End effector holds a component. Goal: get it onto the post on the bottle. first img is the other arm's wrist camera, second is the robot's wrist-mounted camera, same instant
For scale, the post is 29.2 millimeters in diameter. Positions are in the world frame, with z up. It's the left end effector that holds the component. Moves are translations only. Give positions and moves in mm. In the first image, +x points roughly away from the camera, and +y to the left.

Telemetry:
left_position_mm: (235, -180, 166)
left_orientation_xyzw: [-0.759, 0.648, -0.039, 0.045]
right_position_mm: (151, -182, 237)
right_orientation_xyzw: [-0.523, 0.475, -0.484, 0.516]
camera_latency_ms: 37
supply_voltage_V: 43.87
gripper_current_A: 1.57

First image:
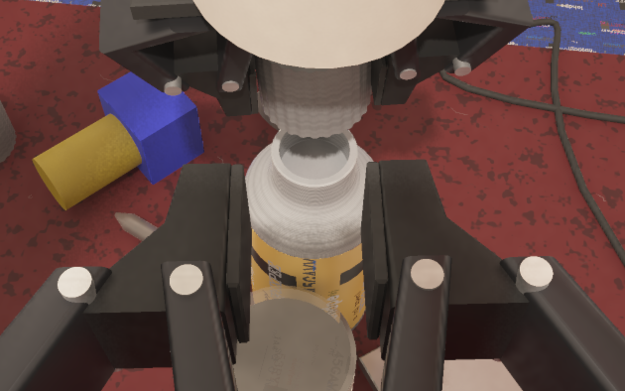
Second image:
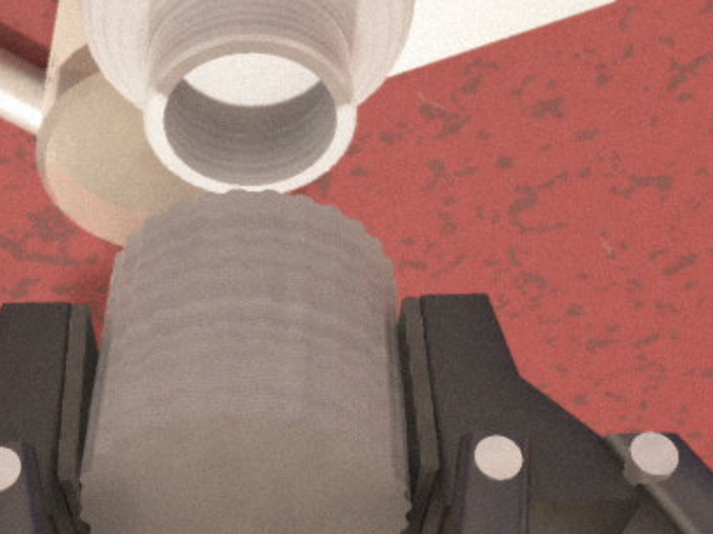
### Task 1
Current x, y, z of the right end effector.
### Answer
(151, -182, 237)

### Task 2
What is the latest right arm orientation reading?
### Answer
[-0.523, 0.475, -0.484, 0.516]

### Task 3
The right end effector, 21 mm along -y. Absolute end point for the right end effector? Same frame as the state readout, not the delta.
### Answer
(151, -203, 237)

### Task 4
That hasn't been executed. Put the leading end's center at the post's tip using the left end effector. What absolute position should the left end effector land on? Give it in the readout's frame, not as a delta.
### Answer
(235, -180, 136)
